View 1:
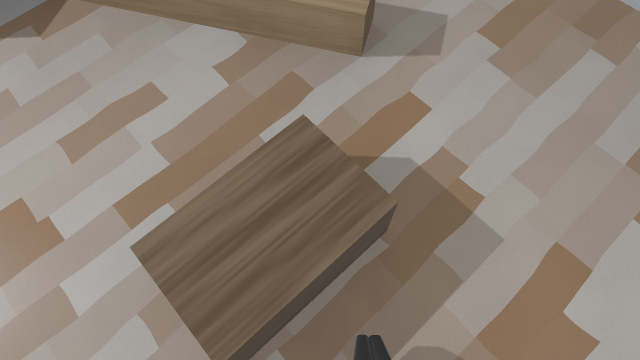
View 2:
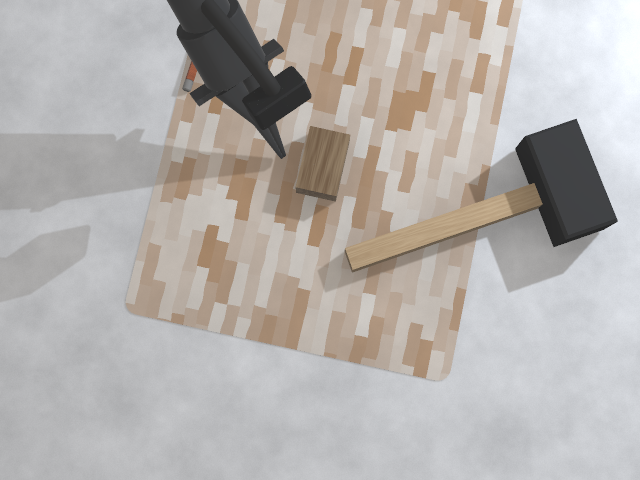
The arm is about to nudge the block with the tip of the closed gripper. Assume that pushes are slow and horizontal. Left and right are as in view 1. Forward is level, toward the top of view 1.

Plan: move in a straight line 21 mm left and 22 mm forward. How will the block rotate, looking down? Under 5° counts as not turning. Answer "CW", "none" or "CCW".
none

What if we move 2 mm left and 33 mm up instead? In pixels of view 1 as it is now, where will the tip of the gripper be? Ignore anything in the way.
(373, 339)

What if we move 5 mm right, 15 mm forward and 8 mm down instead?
(380, 297)

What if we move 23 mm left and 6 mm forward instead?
(284, 324)

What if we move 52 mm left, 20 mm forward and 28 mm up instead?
(151, 251)
